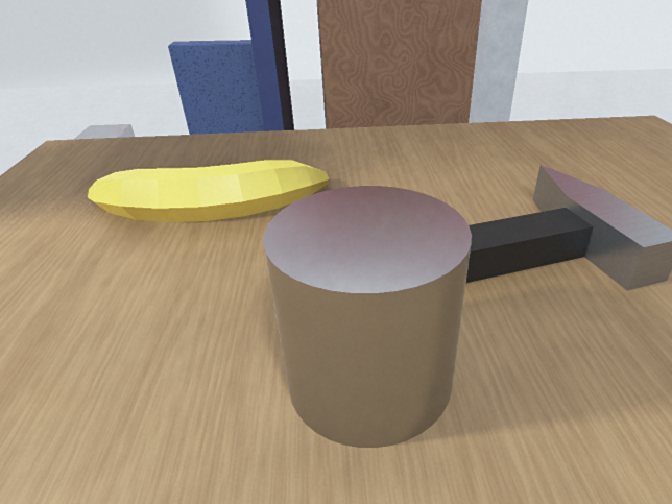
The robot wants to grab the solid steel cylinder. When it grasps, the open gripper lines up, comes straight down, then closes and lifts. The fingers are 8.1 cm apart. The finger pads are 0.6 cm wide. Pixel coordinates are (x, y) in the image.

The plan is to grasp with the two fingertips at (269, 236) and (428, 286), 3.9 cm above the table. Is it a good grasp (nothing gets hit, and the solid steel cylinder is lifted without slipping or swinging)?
No.
